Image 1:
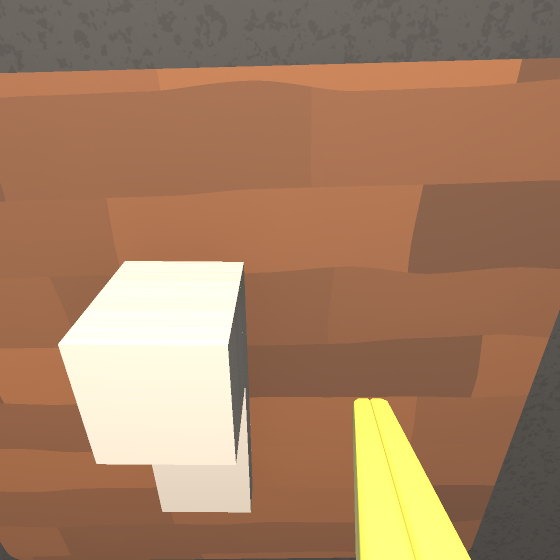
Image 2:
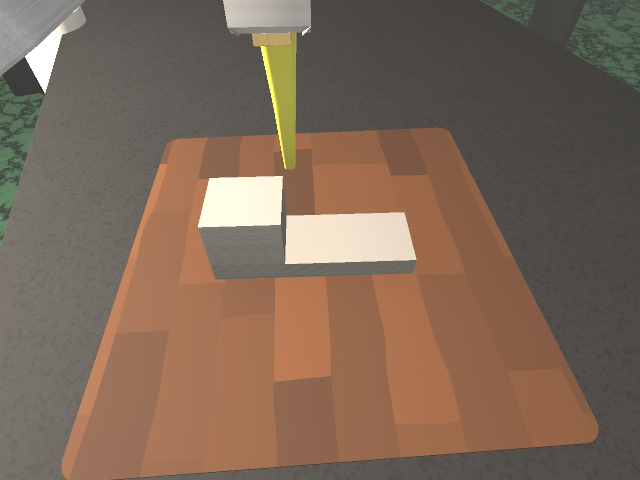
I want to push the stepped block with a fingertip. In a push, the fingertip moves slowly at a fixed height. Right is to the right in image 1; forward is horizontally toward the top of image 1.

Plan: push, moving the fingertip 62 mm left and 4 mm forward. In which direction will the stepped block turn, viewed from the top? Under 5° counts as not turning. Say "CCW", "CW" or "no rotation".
no rotation

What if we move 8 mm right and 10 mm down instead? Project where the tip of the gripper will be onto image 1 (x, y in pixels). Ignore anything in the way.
(384, 383)

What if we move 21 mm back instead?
(363, 444)

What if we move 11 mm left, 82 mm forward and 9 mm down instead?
(355, 162)

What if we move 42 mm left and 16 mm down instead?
(252, 372)

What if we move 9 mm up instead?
(374, 424)
